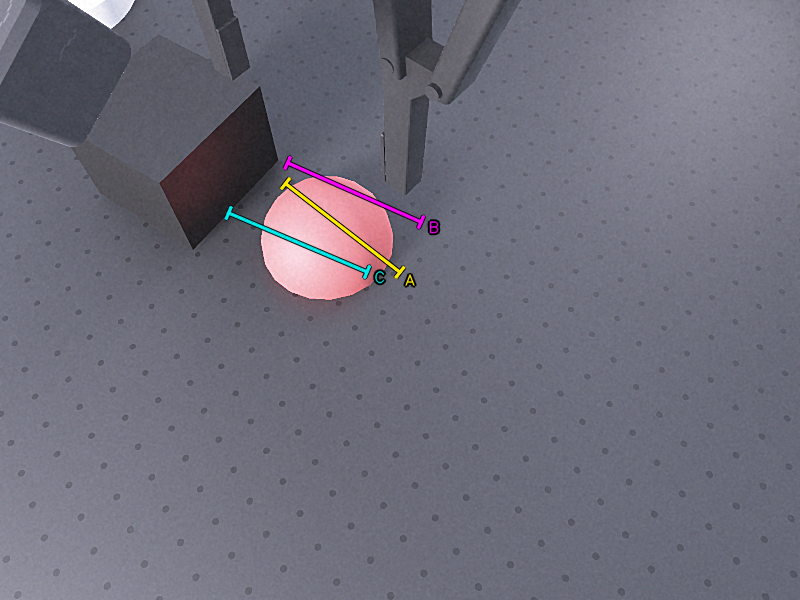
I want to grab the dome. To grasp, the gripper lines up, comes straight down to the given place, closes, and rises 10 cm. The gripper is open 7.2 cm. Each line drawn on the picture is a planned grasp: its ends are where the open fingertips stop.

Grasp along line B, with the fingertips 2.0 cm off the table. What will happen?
It slips out as the fingers close.
